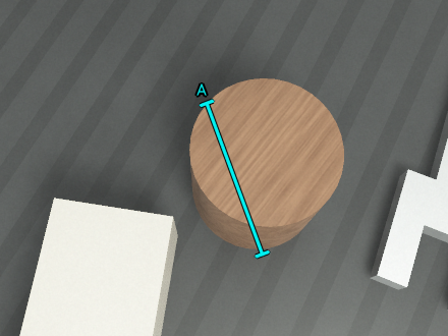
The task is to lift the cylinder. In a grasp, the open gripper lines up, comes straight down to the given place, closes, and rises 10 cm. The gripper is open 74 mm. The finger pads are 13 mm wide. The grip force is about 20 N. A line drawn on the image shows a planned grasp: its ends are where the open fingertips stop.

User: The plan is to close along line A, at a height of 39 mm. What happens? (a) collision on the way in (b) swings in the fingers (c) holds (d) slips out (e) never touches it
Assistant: c
